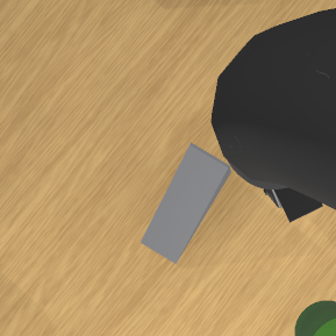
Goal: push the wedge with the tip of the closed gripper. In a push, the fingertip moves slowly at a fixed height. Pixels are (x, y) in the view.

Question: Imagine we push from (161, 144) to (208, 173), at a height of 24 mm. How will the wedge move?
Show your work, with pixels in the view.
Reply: In the view, it goes mostly right.
The center of mass is at (192, 192).
The push's line passes above the center of mass.
Pushing right, above the center of mass, turns it clockwise.
Answer: It slides, and turns clockwise by about 40° (seen from above).
